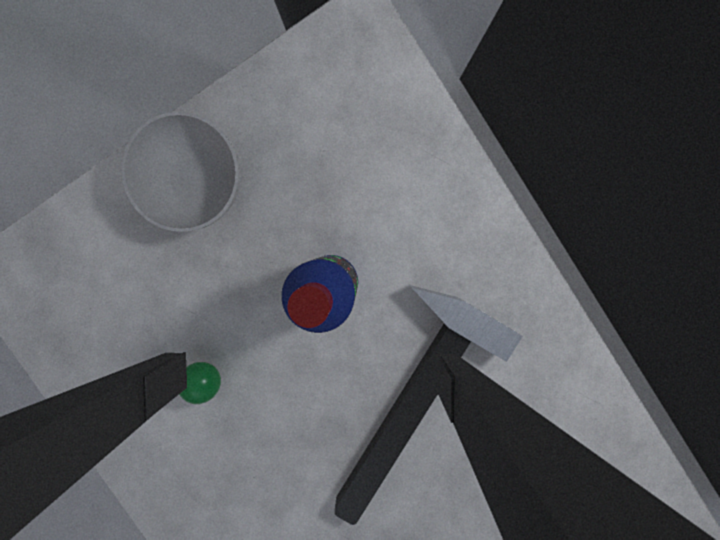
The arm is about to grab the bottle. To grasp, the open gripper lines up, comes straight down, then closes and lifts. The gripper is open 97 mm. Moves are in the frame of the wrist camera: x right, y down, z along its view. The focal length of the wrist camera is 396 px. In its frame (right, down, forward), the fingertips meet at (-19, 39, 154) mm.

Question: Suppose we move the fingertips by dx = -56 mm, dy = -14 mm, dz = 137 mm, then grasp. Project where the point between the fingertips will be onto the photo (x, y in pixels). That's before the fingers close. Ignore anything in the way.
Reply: (257, 304)

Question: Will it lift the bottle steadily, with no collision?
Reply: No.
